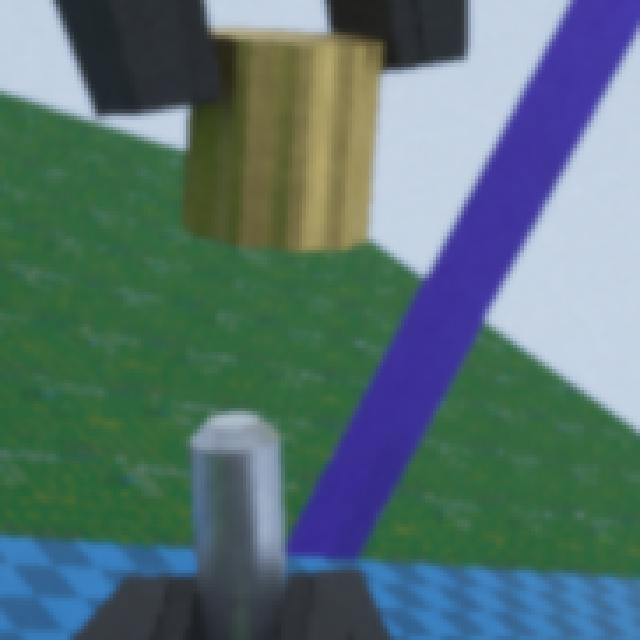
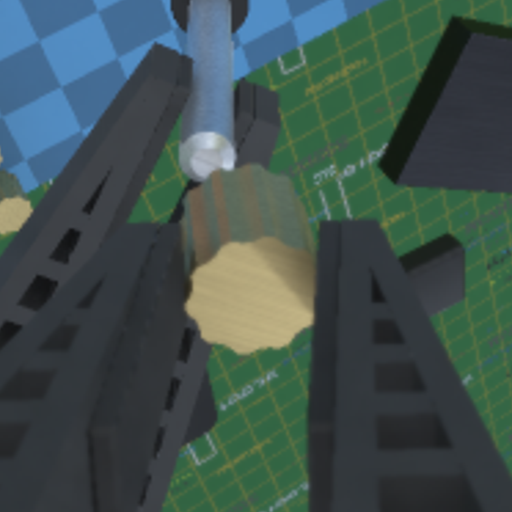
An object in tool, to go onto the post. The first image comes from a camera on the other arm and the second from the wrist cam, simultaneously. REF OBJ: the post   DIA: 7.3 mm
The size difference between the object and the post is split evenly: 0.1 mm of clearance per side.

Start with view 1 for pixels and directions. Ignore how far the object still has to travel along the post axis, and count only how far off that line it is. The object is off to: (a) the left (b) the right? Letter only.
b
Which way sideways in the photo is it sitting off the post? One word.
right
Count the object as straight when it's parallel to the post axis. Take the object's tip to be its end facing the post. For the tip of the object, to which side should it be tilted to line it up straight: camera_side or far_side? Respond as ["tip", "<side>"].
["tip", "camera_side"]
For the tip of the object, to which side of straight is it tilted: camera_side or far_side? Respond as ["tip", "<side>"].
["tip", "far_side"]
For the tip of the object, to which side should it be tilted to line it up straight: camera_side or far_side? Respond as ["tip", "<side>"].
["tip", "camera_side"]
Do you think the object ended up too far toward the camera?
No
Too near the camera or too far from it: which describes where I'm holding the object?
Too far from it.
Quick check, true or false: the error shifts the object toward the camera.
False
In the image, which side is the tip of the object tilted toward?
Left
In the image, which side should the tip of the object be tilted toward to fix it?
Right
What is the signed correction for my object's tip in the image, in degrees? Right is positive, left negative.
6°
